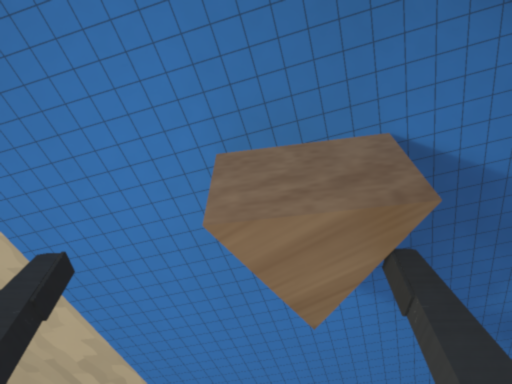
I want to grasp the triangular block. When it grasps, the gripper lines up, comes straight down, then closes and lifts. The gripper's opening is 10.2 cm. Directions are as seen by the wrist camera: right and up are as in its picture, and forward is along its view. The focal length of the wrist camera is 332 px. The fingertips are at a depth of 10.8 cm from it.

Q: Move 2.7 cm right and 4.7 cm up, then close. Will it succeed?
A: No

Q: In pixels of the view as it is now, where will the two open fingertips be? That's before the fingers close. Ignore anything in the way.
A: (155, 117) and (467, 113)
